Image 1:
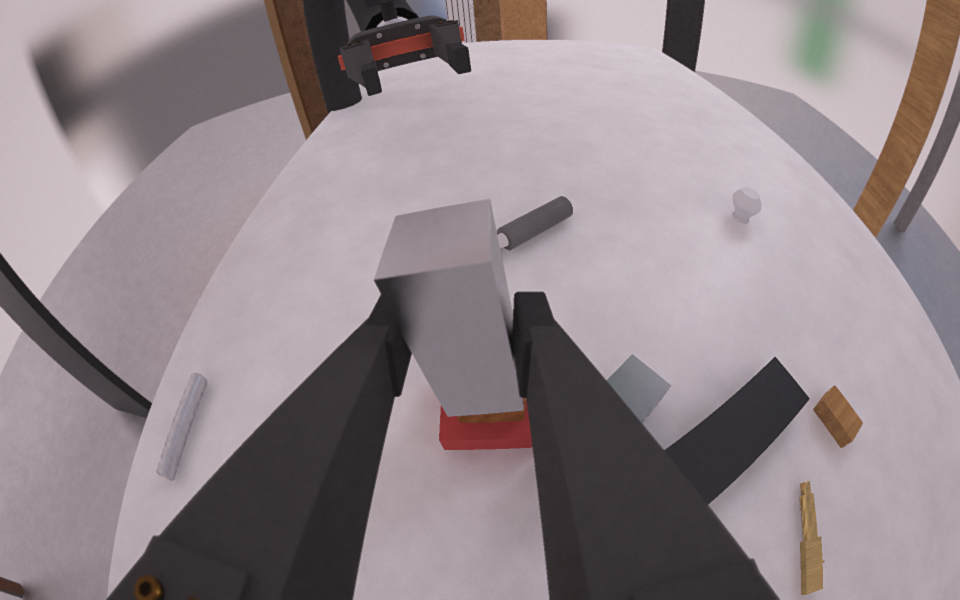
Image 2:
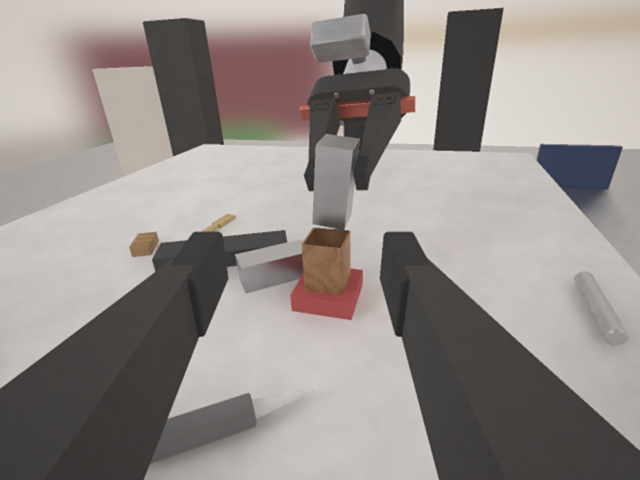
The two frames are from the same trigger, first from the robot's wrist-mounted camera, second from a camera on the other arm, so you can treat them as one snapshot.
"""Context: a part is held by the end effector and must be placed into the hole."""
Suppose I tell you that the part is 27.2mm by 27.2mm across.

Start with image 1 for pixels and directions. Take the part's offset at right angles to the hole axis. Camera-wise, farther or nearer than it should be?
Nearer

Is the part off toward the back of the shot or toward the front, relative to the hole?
Toward the front

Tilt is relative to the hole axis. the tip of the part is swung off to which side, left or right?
right

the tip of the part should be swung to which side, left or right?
left

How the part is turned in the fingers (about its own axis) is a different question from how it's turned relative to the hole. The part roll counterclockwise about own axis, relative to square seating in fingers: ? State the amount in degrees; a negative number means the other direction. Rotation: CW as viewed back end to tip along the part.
-1

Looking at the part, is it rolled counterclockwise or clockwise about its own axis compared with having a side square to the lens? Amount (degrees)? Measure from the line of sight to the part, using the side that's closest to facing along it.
clockwise, 16°

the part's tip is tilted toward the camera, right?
yes
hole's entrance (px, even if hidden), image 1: (485, 347)
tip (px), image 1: (485, 382)
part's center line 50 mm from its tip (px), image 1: (452, 284)
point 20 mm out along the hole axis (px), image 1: (481, 318)
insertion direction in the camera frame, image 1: [0.08, 0.64, 0.76]
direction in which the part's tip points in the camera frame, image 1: [0.19, 0.70, 0.69]
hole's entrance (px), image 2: (326, 237)
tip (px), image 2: (332, 219)
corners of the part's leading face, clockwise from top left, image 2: (321, 209), (351, 214), (344, 230), (312, 224)
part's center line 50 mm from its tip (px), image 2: (336, 163)
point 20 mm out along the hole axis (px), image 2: (326, 214)
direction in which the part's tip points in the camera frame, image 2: [-0.05, 0.83, 0.56]
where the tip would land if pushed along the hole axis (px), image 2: (332, 227)
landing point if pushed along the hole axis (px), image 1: (486, 390)

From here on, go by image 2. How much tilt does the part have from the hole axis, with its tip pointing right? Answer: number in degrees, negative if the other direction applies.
-5

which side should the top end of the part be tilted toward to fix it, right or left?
left

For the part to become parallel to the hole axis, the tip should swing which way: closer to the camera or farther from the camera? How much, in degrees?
closer, 6°

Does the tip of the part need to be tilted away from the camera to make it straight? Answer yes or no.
no
